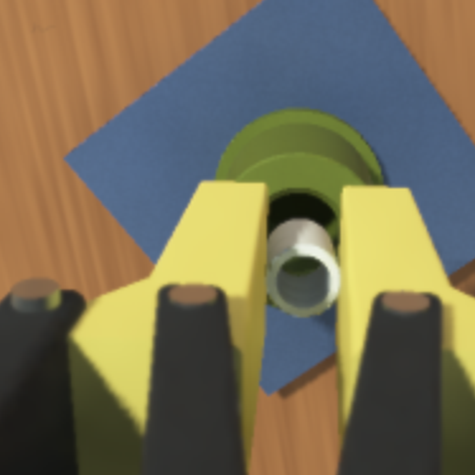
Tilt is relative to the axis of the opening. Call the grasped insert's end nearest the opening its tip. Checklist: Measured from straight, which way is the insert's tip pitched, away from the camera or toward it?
The tip is pitched 6° away from the camera.
